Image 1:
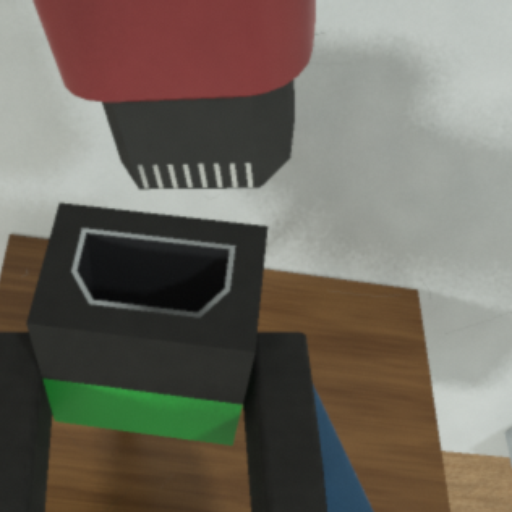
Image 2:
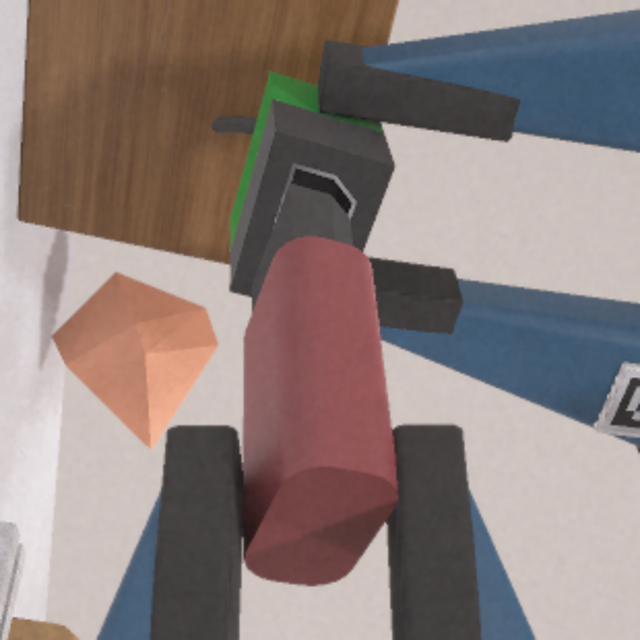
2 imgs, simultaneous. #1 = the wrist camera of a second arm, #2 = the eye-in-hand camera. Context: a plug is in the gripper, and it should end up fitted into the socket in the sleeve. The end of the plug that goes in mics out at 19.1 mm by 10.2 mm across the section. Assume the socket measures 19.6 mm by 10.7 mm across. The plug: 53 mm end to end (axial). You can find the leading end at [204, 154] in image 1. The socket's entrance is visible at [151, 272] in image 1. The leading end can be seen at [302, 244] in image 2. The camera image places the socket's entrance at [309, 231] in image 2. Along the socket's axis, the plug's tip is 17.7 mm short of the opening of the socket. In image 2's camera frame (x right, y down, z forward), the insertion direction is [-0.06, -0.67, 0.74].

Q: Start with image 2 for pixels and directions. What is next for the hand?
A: Tilt the plug's rear end 2.4° right and 10.9° closer to the camera, pivoting on its leading end. Move the plug 1.3 mm right and 6.6 mm farther from the camera. Then guide it straight in.
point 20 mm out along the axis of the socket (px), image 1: [150, 159]
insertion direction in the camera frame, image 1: [0.01, 0.45, 0.89]
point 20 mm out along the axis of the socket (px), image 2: [316, 290]
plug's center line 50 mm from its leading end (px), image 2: [317, 511]
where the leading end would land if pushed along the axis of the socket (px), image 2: [296, 195]
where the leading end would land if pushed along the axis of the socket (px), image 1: [196, 254]
